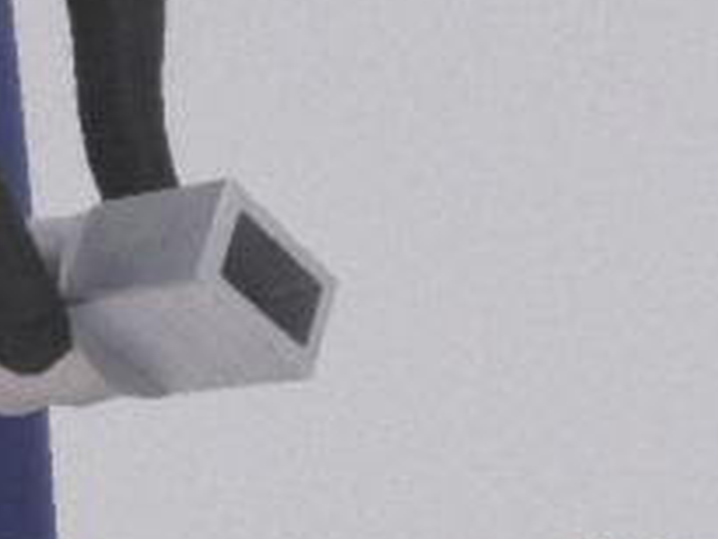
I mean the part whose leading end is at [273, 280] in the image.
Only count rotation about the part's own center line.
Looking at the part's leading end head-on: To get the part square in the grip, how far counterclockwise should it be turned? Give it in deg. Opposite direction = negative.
+30
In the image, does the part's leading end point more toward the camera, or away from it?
Toward
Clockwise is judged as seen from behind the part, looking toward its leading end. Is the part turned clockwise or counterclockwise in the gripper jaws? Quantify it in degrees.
30° counterclockwise
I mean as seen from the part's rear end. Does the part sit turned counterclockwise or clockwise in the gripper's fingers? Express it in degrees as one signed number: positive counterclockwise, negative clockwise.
+30
